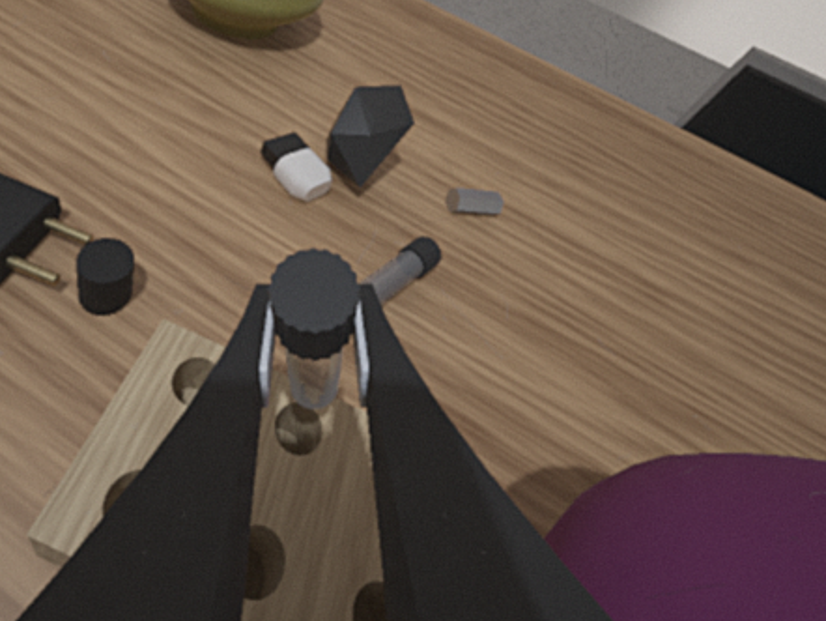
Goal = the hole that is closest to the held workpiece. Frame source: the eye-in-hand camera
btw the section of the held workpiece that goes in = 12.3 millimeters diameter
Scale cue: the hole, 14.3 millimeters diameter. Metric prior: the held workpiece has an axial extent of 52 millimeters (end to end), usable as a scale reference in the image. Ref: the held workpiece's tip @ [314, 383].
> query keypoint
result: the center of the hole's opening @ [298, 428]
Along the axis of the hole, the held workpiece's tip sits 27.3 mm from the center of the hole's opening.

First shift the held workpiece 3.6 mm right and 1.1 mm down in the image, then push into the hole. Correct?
No. Swing the held workpiece's top 16° right and 7° up in the image, pivoting on its lower end. Then make that move, and guide it straight in.
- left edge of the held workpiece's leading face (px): [291, 382]
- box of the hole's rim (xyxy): [274, 402, 322, 455]
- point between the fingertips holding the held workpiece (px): [314, 297]
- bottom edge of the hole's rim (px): [298, 455]
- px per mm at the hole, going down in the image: 3.7
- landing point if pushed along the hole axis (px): [286, 422]
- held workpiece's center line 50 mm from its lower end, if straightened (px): [393, 270]
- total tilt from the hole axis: 18°
